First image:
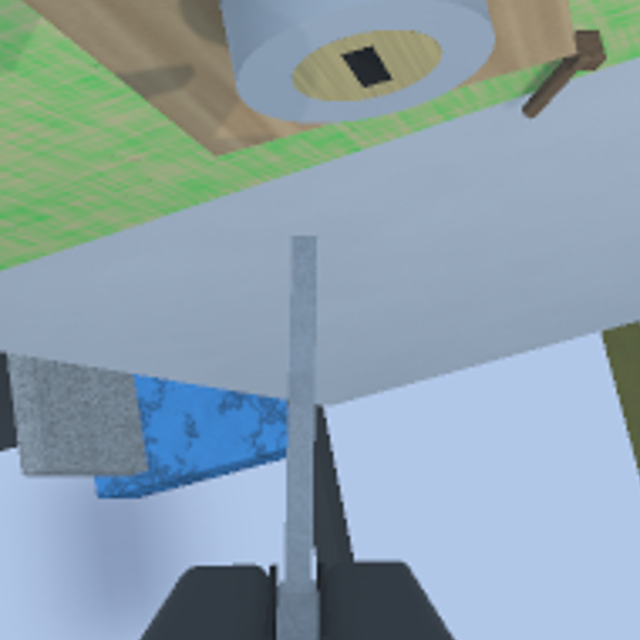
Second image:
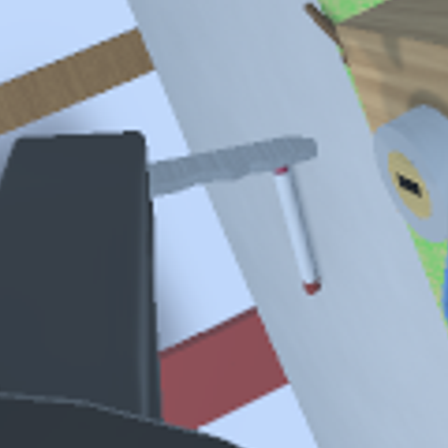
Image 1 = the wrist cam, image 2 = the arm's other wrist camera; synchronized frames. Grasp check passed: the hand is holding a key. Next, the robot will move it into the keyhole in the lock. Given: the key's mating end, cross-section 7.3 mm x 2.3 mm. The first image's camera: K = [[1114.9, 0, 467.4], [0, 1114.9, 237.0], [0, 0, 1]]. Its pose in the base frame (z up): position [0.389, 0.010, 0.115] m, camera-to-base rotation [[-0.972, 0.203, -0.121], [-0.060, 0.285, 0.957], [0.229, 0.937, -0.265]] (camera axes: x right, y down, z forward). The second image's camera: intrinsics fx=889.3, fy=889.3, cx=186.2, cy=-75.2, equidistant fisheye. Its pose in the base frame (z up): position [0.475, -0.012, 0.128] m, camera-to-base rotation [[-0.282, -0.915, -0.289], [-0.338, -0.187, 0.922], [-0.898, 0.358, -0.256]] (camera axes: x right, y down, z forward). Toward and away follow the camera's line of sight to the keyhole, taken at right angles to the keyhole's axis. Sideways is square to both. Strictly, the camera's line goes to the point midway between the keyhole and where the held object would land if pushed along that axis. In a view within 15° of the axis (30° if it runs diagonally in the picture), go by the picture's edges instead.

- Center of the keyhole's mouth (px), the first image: [367, 67]
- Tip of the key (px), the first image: [304, 238]
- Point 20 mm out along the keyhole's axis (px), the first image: [417, 285]
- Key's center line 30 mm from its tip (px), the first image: [297, 573]
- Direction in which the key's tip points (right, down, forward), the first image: [-0.01, -0.98, 0.18]
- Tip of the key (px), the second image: [315, 147]
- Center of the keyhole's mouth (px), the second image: [409, 185]
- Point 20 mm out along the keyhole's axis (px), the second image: [307, 239]
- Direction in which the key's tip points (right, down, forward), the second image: [0.97, -0.13, 0.21]
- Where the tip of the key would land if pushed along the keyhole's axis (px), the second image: [368, 121]
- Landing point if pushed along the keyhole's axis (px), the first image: [283, 132]

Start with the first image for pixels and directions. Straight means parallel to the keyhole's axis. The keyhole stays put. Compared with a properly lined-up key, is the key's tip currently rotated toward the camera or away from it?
The tip is rotated 6° toward the camera.

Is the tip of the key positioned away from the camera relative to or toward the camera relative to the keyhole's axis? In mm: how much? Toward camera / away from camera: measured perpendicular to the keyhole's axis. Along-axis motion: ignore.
Away, 10.6 mm

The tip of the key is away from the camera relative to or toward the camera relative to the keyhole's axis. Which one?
Away

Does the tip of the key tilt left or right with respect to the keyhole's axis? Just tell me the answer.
Right

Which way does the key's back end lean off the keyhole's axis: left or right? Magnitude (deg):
Left, 13°

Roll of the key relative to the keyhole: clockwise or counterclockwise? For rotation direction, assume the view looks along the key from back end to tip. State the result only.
Clockwise
